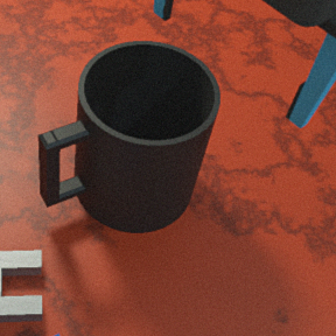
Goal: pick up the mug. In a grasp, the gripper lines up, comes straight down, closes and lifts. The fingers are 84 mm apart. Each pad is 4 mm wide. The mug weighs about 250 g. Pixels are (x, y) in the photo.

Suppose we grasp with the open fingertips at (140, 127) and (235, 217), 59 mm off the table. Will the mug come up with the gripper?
Yes.
